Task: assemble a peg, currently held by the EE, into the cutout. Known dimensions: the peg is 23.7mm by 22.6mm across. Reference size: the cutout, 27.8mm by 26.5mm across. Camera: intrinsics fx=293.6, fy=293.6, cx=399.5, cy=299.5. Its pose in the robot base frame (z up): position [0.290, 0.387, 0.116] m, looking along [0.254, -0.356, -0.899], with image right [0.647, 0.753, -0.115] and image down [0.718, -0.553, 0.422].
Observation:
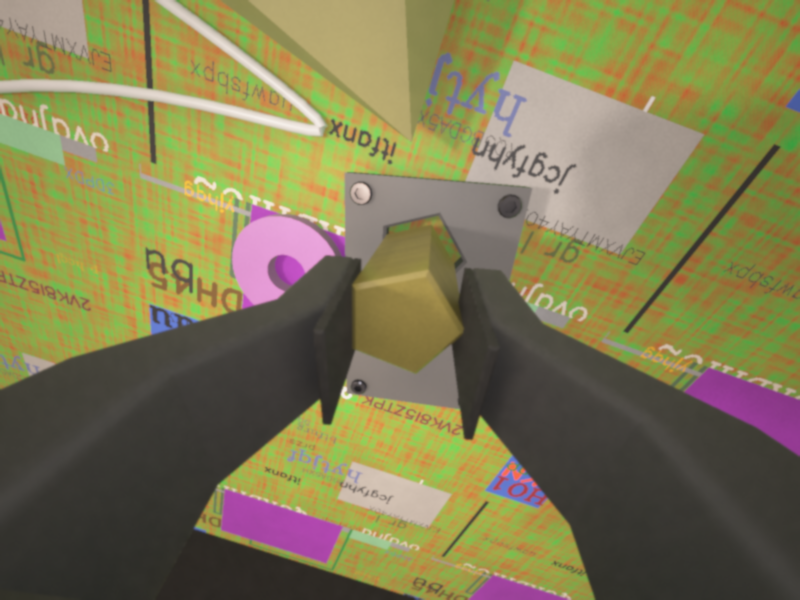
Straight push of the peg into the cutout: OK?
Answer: Yes. It's lined up and straight, so push it straight in.
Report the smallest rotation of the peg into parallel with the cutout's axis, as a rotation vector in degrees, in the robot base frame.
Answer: [0, 0, 0]
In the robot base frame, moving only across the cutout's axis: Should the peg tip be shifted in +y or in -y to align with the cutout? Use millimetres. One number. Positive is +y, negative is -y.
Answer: 0.9
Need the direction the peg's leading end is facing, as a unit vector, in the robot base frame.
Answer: [0.00, 0.00, -1.00]
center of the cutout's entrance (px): [419, 257]
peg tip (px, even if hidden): [416, 258]
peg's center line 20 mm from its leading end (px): [411, 281]
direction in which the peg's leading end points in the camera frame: [0.11, -0.42, 0.90]
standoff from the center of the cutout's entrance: 1.4 mm
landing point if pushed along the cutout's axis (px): [416, 257]
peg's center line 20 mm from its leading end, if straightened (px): [411, 280]
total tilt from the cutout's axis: 0°
